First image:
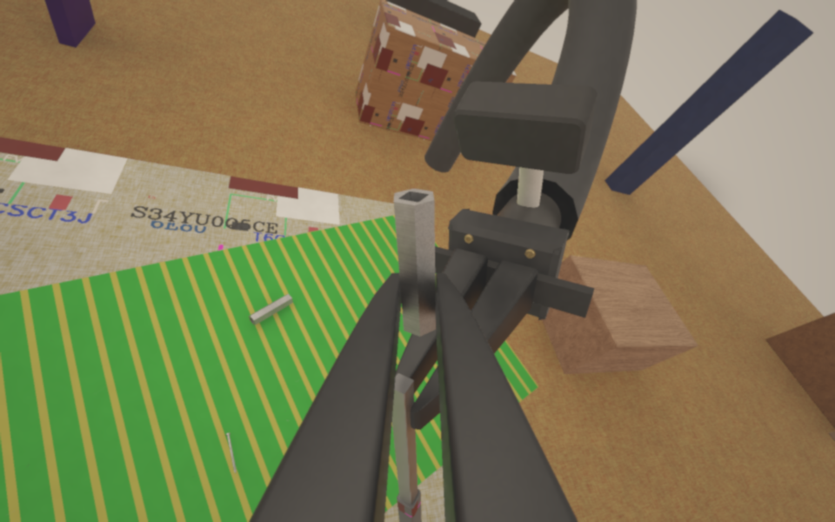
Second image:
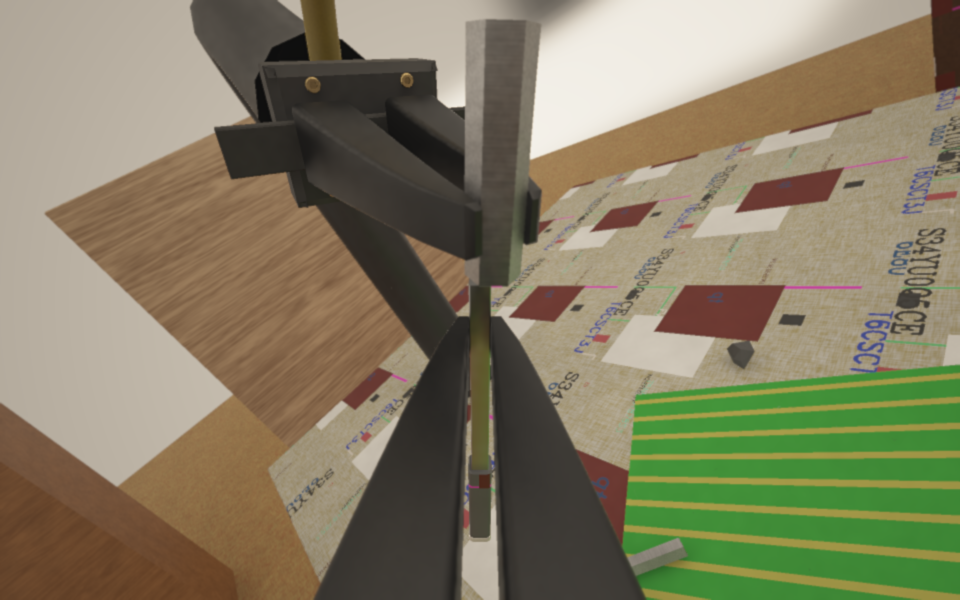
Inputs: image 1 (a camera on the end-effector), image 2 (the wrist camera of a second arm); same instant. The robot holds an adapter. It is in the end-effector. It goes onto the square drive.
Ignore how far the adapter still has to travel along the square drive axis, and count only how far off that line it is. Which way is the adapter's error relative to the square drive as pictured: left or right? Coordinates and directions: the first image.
Right
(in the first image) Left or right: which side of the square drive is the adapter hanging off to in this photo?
right
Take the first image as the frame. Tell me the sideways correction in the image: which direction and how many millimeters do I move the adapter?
Left, 7.3 mm
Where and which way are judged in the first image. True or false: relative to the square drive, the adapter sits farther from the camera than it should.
True
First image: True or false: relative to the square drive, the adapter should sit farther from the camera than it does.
False
